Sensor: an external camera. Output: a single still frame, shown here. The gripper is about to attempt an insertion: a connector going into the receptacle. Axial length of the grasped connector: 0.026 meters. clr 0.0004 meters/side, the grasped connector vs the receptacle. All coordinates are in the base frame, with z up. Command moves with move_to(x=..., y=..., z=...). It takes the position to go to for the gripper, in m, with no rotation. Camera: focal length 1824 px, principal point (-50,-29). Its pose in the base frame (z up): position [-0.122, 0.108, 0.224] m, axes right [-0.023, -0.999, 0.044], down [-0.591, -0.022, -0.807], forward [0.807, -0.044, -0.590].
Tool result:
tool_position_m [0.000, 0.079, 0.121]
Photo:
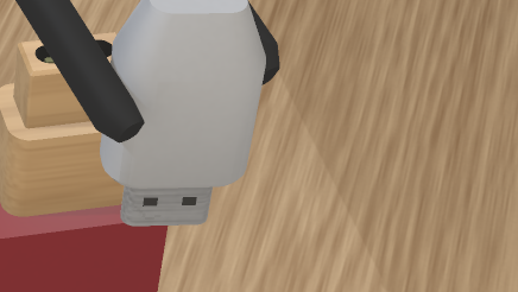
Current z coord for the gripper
0.121
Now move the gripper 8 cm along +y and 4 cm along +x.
move_to(x=0.040, y=0.159, z=0.121)
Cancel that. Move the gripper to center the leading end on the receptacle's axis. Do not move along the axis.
move_to(x=0.034, y=0.084, z=0.121)
